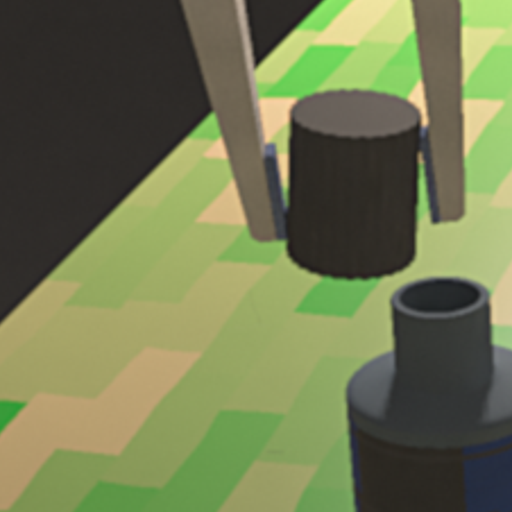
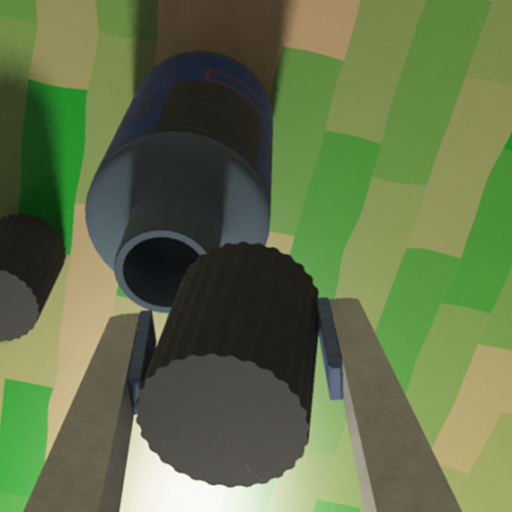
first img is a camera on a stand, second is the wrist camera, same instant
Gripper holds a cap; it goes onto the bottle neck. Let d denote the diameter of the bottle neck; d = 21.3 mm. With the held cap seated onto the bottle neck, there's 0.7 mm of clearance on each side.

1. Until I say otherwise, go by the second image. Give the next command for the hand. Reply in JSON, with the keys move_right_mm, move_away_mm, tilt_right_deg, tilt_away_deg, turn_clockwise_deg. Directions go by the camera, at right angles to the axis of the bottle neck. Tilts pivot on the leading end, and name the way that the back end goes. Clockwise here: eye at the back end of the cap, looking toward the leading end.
{"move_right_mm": -17.7, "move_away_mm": 3.7, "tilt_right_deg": 6, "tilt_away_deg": -1, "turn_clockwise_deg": 0}
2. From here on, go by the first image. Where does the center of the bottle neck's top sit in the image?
[440, 296]
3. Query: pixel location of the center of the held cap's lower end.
[351, 252]
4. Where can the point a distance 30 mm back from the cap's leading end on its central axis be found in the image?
[355, 120]
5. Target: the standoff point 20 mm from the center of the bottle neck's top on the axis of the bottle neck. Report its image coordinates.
[434, 208]
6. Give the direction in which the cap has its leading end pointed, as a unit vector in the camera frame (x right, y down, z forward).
[-0.02, 0.94, 0.33]
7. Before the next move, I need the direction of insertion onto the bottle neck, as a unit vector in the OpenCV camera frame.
[0.08, 0.95, 0.32]
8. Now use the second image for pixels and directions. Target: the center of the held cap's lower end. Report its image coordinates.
[249, 302]
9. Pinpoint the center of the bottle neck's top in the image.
[164, 272]
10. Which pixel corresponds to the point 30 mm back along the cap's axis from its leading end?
[223, 415]
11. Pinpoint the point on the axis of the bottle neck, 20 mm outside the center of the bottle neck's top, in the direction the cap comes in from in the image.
[149, 334]
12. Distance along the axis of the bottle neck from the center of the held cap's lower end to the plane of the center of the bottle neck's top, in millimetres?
10.8 mm
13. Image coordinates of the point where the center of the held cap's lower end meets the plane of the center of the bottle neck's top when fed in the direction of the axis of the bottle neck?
[251, 271]
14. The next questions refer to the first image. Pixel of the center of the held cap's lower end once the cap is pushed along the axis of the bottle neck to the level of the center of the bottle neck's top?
[354, 299]
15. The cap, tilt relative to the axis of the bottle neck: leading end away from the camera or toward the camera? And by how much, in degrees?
away, 1 degree
